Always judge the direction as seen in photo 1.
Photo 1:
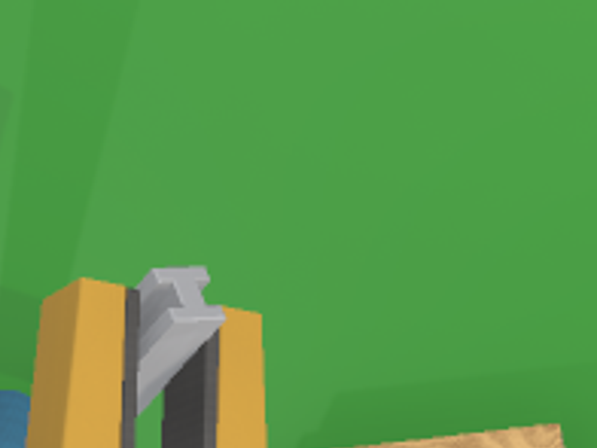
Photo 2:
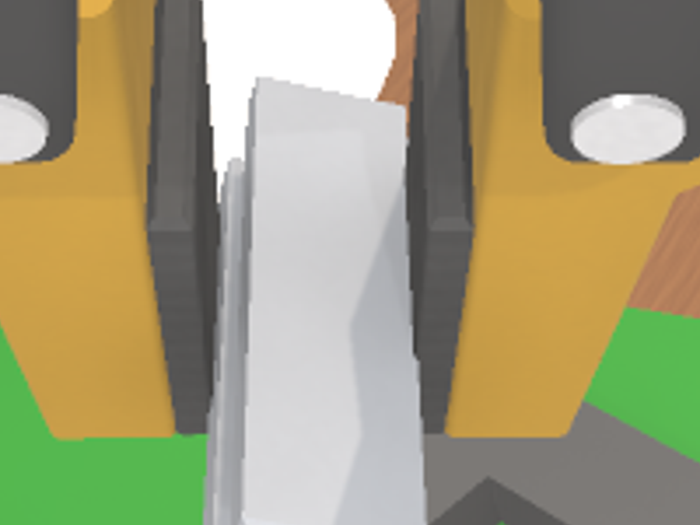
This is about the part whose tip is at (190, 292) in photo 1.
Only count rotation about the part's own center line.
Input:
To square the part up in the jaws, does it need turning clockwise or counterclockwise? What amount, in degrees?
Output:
Clockwise, 15 deg
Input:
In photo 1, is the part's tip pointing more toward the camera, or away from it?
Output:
Toward
